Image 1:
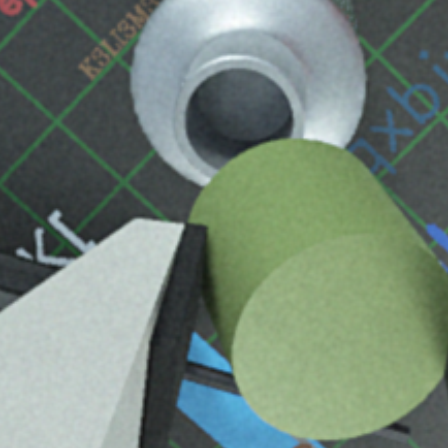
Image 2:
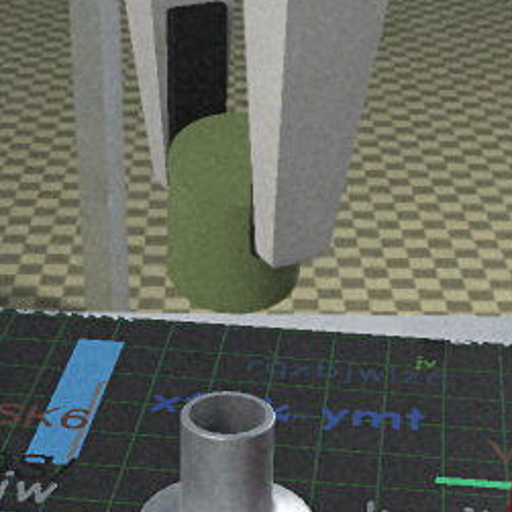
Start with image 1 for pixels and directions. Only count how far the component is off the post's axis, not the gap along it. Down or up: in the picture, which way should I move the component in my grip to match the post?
up
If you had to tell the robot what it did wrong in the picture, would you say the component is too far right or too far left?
I'd say it's too far right.
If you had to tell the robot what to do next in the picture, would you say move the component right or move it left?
I'd say move it left.
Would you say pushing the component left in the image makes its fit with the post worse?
No
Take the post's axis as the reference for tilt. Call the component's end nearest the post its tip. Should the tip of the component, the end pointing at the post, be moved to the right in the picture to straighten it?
Yes
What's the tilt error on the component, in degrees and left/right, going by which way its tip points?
16° left
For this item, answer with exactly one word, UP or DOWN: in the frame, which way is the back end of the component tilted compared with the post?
DOWN
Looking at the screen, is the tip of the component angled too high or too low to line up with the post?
Too high
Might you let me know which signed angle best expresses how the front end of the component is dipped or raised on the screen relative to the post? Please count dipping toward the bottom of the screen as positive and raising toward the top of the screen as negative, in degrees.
-9°
